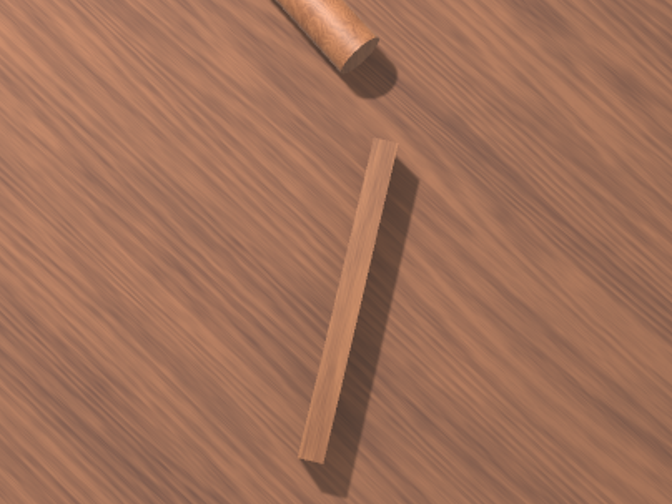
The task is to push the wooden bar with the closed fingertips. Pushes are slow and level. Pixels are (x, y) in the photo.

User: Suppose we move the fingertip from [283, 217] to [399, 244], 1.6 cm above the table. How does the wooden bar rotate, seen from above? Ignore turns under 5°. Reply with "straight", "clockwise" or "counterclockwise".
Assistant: clockwise
